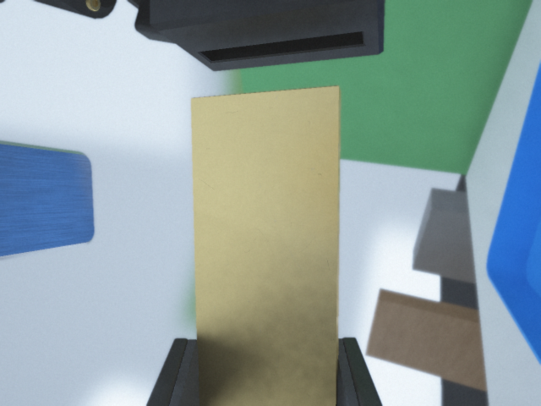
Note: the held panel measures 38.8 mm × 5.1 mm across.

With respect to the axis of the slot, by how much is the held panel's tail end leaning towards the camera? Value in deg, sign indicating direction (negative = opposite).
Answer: -3
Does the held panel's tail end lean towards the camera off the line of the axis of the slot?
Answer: no
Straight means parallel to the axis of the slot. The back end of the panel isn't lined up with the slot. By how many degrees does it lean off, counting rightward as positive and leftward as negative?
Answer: +2°
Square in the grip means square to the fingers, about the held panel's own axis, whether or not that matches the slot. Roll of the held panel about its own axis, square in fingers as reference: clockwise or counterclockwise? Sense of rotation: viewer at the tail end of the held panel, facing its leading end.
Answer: counterclockwise
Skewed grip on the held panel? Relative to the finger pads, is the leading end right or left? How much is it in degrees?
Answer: 0°
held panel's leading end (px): (262, 94)
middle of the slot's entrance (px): (278, 49)
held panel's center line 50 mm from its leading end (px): (264, 285)
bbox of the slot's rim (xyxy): [198, 32, 363, 62]
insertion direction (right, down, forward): [0.02, -1.00, -0.03]
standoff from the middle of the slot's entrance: 10.6 mm
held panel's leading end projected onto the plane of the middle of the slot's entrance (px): (263, 52)
